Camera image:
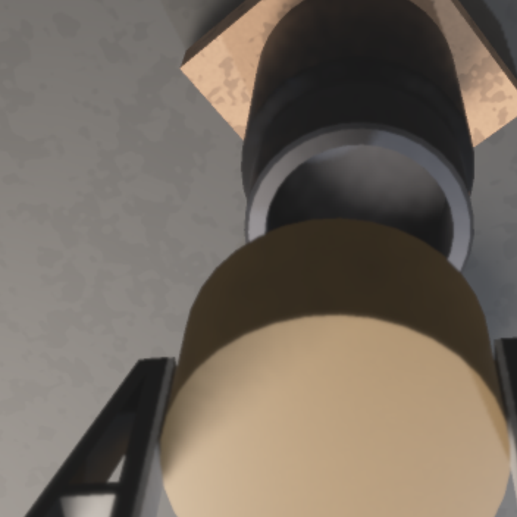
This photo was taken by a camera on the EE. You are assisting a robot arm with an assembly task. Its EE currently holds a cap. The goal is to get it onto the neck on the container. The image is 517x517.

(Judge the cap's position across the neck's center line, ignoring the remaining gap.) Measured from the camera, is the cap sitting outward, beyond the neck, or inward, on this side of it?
Outward
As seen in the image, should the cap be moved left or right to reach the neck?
Right
